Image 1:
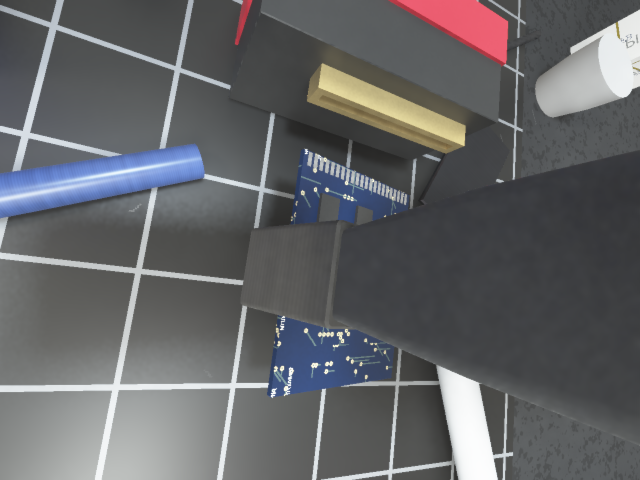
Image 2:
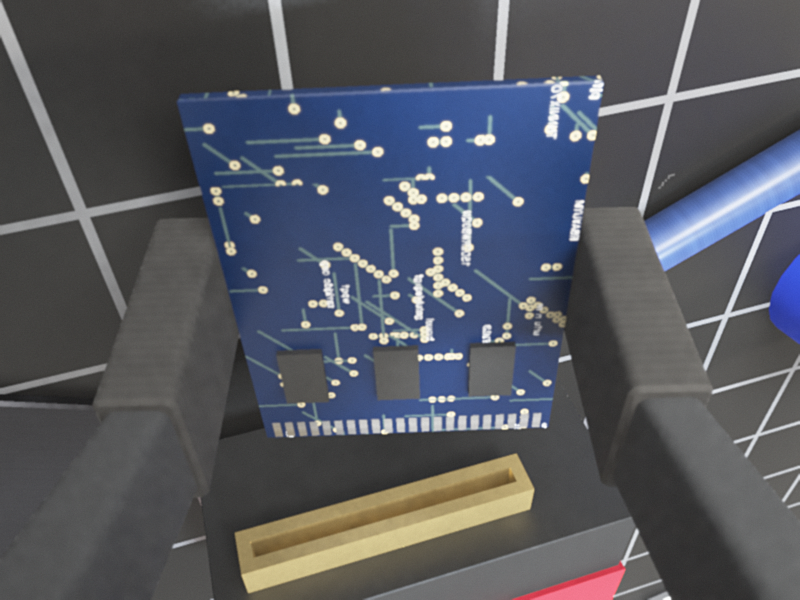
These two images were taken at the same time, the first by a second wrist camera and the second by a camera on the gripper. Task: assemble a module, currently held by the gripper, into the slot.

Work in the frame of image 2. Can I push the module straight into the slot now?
Not yet. Roll the module 16 degrees anticlockwise, as seen from its rear end. Shift the module 4 mm to the left and 6 mm toward the viewer. Then slide it straight in.
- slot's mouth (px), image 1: (391, 125)
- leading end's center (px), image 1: (362, 175)
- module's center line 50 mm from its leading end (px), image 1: (343, 345)
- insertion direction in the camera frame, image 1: [0.13, -0.98, 0.15]
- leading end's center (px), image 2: (407, 429)
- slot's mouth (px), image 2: (387, 510)
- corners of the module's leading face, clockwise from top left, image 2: (271, 430), (544, 420), (545, 428), (270, 438)
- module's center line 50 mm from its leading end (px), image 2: (393, 172)
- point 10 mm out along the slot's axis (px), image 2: (385, 479)
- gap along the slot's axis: 16 mm
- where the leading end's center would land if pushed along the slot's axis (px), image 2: (408, 481)
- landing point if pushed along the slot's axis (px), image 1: (368, 125)

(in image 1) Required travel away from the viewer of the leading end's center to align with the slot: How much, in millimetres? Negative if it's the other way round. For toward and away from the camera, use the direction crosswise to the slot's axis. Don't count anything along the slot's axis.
-1

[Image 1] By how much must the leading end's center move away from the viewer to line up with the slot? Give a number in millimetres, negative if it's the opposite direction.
-1
